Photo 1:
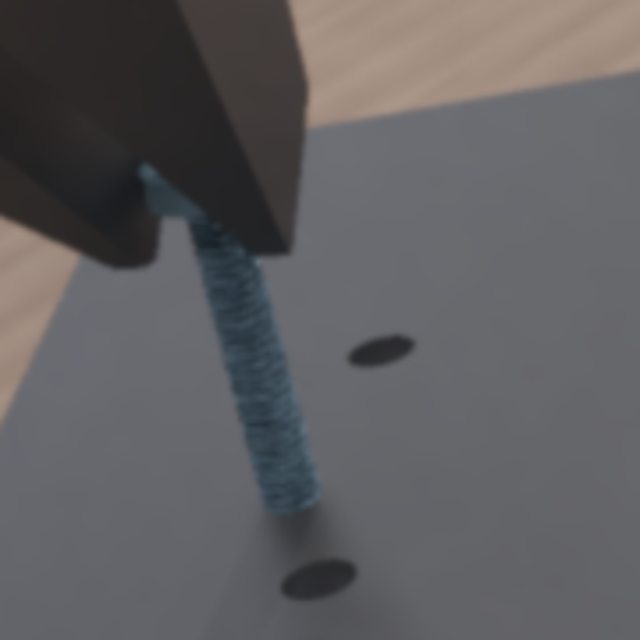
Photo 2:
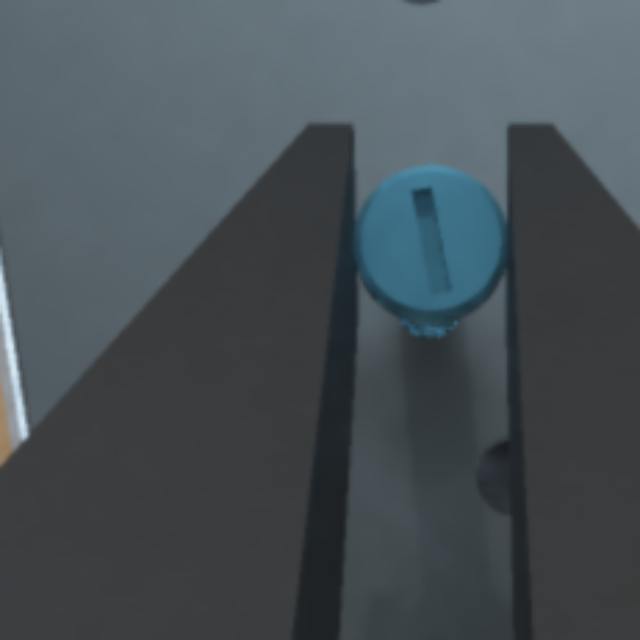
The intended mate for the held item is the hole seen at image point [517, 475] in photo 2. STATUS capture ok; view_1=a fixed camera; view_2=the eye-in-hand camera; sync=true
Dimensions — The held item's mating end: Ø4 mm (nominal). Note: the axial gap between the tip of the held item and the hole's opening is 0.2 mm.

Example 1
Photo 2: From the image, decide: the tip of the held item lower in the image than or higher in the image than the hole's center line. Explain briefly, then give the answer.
Leading end at [429, 305], hole at [517, 475]
Gap along the axis ≈ 0.2 mm
Pushed straight in, it lands at [429, 305]
Its miss has a component of 169.4 px toward the top of the picture
Scale that way ≈ 17.07 px/mm
Offset = 169.4 / 17.07 = 9.9 mm
=> Higher
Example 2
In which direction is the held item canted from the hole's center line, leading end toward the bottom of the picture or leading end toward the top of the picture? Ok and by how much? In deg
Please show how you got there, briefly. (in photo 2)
Leading end at [429, 305]
20 mm back along its center line: [430, 254]
If it were straight, that would be at [424, 243]
The difference has a component of 11.4 px toward the bottom of the picture
At about 19.55 px/mm, that's 11.4 / 19.55 = 0.6 mm
Its rear end leans asin(0.6 / 20) = 2° that way, so its leading end points toward the top of the picture
=> 2° up
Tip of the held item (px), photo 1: [292, 498]
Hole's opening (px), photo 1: [319, 579]
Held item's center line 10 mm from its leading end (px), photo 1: [255, 360]
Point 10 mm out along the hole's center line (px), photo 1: [279, 433]
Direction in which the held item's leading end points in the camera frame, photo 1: [0.23, 0.91, 0.33]
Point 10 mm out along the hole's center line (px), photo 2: [521, 458]
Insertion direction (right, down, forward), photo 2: [0.00, 0.16, 0.99]
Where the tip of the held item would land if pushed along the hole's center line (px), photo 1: [293, 501]
